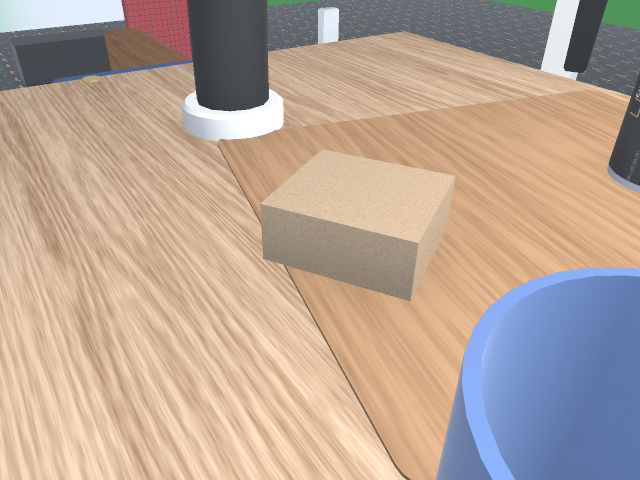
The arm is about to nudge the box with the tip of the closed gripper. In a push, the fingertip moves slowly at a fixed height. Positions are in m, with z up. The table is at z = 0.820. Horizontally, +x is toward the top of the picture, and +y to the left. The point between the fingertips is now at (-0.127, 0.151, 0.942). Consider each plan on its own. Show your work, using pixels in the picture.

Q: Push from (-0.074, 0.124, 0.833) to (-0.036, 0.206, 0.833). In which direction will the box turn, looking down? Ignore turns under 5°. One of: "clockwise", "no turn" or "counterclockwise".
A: Center of mass: (361, 216)
Path: (531, 241) to (379, 206)
Looking along the push, its line passes 0.025 m right of the center of mass.
Pushing on the right turns it counterclockwise.
Answer: counterclockwise

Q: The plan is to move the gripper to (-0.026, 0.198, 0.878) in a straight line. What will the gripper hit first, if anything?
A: Path of the gripper's tip: (574, 70) to (395, 131)
Height above the table: 0.122 m to 0.058 m
Nothing is in the way.
Answer: Nothing
